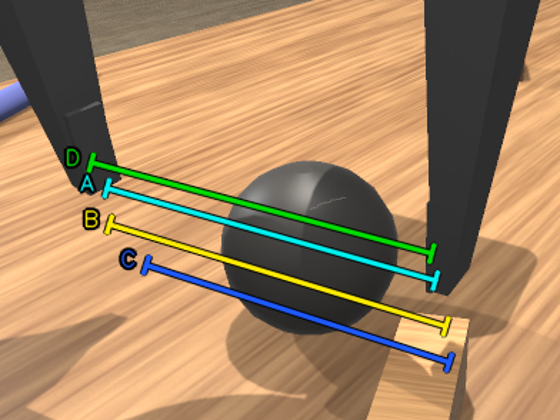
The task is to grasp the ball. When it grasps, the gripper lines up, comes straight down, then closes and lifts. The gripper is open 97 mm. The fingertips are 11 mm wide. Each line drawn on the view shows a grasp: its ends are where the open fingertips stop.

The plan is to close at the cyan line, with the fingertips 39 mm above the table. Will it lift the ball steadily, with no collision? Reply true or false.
false
